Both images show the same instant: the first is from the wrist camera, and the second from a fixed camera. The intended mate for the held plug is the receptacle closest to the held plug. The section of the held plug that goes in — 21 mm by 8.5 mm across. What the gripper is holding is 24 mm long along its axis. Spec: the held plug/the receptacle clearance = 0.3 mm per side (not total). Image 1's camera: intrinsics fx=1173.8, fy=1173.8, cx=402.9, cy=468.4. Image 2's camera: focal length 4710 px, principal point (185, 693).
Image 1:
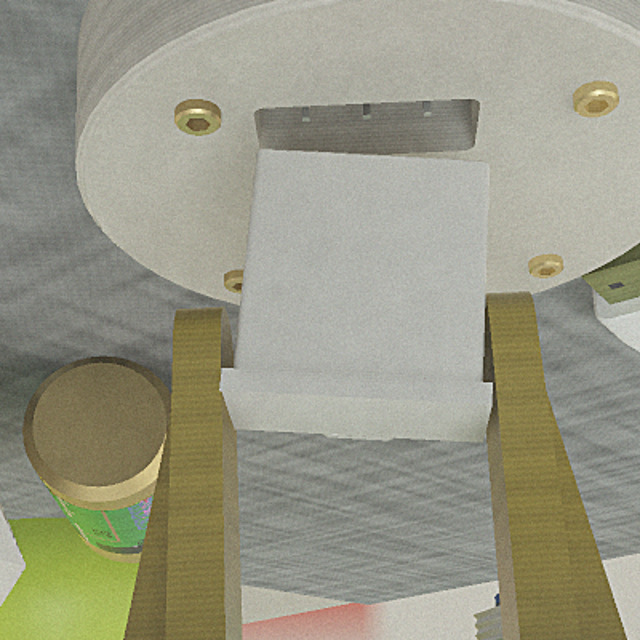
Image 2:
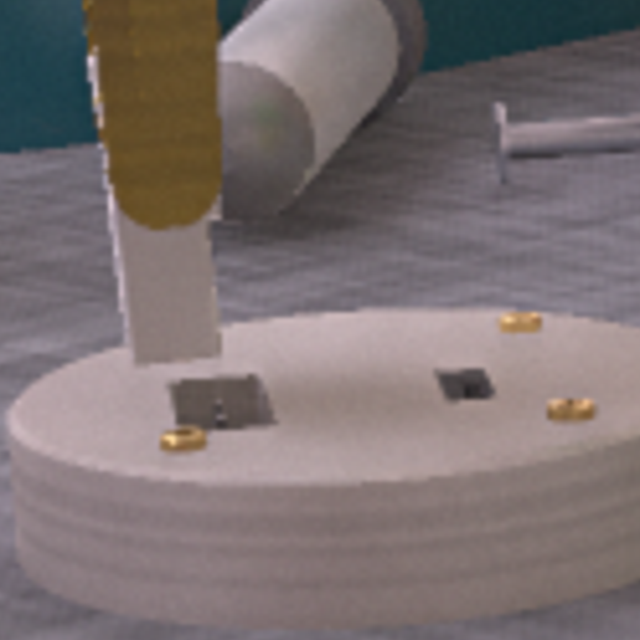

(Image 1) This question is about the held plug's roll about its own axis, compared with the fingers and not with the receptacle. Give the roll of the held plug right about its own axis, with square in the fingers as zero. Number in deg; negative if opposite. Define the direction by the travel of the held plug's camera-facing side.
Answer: +0.2

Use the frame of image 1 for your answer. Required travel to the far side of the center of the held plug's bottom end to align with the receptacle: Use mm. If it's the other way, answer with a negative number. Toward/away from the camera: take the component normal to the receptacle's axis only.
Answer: +4.2

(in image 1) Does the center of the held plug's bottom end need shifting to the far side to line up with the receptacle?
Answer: Yes

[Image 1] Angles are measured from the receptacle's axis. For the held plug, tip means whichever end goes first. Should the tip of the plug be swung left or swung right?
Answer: It should be swung left.

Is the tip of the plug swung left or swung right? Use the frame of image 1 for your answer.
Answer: It's swung right.

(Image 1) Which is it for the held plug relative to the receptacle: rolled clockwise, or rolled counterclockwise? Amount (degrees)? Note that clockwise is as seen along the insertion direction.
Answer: 0.0 degrees

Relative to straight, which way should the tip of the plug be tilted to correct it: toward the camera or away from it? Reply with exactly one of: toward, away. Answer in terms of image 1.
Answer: toward
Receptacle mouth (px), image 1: (367, 130)
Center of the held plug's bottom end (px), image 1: (373, 179)
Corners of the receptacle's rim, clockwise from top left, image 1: (252, 108), (481, 98), (474, 150), (262, 160)
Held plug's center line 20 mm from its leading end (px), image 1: (359, 377)
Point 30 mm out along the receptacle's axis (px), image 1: (385, 420)
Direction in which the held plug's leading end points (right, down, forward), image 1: [0.05, -0.94, 0.33]
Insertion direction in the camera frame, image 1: [-0.06, -0.96, 0.28]
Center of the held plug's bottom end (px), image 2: (170, 325)
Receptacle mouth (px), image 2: (220, 403)
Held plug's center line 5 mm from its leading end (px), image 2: (164, 275)
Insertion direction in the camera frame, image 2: [0.07, 0.95, 0.29]
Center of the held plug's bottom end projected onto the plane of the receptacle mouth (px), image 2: (176, 406)
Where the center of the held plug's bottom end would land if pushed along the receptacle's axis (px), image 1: (368, 105)

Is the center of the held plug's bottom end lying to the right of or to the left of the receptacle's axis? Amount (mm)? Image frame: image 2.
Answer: Left, 4.2 mm

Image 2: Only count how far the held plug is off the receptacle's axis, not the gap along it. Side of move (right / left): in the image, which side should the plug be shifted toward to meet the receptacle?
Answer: Right

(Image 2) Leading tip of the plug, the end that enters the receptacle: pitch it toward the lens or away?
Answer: Toward the lens
